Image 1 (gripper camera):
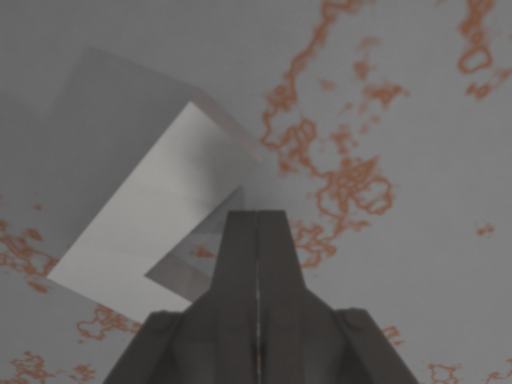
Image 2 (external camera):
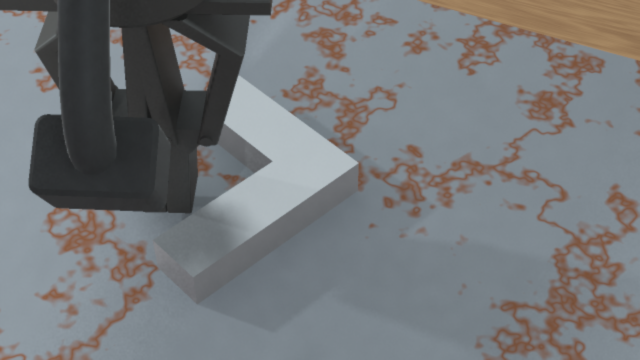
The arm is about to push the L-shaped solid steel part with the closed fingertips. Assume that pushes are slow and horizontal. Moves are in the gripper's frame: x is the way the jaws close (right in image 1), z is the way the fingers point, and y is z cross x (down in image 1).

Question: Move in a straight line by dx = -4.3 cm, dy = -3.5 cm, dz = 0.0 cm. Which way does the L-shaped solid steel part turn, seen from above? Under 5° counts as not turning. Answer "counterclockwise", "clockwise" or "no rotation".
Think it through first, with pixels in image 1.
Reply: The push goes from (257, 234) to (114, 146).
In image 1, it goes mostly left.
The center of mass is at (164, 251).
The push's line passes above the center of mass.
Pushing left, above the center of mass, turns it counterclockwise.
Answer: counterclockwise

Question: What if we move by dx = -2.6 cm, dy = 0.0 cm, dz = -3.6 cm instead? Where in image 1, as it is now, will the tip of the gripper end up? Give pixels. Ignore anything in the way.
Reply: (157, 326)

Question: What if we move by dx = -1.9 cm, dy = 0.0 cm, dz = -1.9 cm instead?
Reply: (198, 274)

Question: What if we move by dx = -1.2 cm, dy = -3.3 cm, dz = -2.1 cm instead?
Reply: (206, 188)
